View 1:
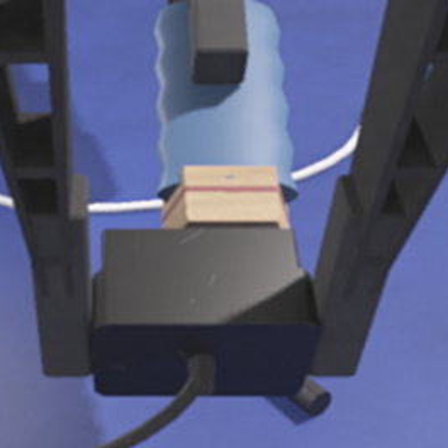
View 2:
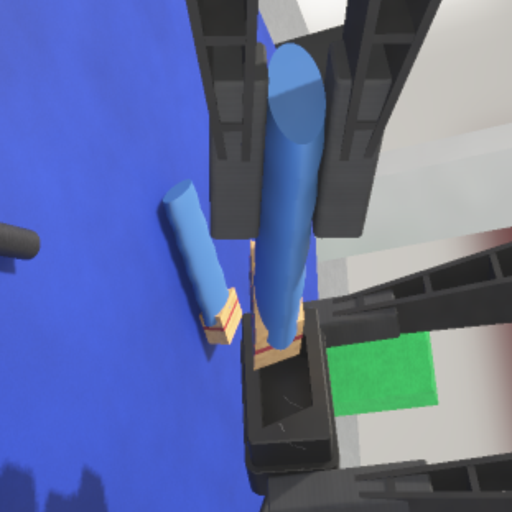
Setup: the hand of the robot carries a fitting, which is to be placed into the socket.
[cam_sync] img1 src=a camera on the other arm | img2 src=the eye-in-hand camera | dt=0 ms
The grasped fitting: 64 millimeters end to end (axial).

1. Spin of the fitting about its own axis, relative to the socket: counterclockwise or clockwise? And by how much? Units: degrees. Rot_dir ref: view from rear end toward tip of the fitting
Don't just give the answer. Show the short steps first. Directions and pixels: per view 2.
Across its tip, its midline runs from (252,323) to (294,323)
Matched to the socket, that would run from (252,323) to (294,323)
So it's rolled about 0°
Answer: 0 degrees
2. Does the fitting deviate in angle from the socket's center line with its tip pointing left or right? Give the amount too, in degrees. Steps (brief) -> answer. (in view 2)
Tip at (273,323)
50 mm back along its center line: (289,156)
If it were straight, that would be at (253,159)
The difference has a component of 36.5 px right
At about 5.7 px/mm, that's 36.5 / 5.7 = 6.4 mm
Its rear end leans asin(6.4 / 50) = 7° that way, so its tip points left
Answer: Left, 7 degrees
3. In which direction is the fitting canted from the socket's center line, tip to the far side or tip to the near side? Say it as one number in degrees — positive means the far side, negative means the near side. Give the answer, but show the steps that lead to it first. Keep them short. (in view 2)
Tip at (273,323)
50 mm back along its center line: (289,156)
If it were straight, that would be at (253,159)
The difference has a component of 0.8 px to the far side
At about 3.87 px/mm, that's 0.8 / 3.87 = 0.2 mm
Its rear end leans asin(0.2 / 50) = 0° that way
Answer: 0
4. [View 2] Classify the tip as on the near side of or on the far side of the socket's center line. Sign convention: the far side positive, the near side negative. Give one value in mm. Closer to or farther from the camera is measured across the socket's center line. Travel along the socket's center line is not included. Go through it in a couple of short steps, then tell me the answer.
View 2: tip at (273,323), socket at (283,370)
View 1: tip at (230,236), socket at (194,262)
Let g be the gap along the axis, d the offset away from view 2's camera, and s the offset to the right in view 2
s ≈ -1.1 mm
In view 2 it looks 10.9 mm out along the axis: 0.53 g + 0.85 d = 10.9
In view 1 it looks 4.4 mm out along the axis: 0.72 g - 0.11 d + 0.68 s = 4.4
Solving: g = 8.3 mm, d = 7.6 mm
Answer: 7.6
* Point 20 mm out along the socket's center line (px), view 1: (189,190)
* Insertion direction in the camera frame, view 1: [0.00, 0.83, -0.55]
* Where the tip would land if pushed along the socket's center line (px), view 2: (275,343)
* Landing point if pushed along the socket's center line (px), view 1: (233,267)
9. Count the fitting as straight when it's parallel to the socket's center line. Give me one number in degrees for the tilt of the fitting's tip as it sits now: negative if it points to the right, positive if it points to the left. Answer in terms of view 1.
+2°
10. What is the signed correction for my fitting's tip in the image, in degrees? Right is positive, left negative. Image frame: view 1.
2°
